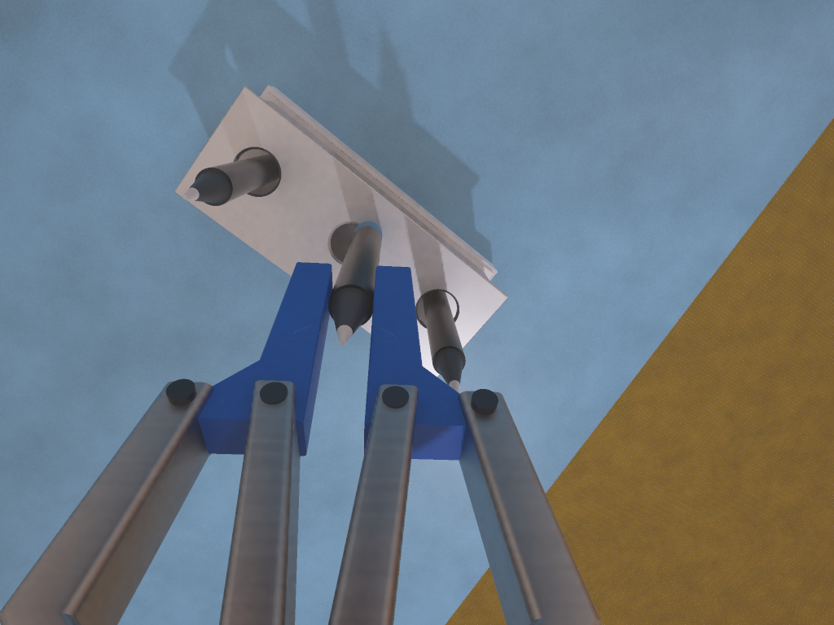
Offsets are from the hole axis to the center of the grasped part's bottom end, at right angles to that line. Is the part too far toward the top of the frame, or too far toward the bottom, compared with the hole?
Too far toward the top

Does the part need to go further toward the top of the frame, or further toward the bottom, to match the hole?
Further toward the bottom

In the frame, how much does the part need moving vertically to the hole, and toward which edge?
4 mm, toward the bottom edge

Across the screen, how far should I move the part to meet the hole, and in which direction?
6 mm to the left

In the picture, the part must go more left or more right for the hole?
More left

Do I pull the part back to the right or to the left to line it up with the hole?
left
